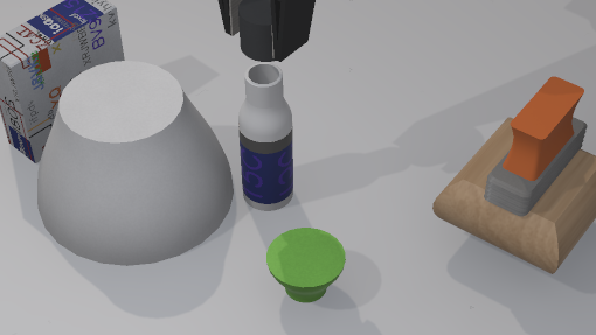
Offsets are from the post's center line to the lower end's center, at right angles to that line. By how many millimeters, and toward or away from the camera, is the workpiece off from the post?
1.4 mm away from the camera.
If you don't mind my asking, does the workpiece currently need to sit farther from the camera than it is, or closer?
closer
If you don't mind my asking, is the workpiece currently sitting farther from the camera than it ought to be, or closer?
farther
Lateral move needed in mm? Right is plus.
-1.3 mm
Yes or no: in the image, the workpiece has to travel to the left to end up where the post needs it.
Yes
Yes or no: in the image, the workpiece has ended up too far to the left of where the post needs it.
No
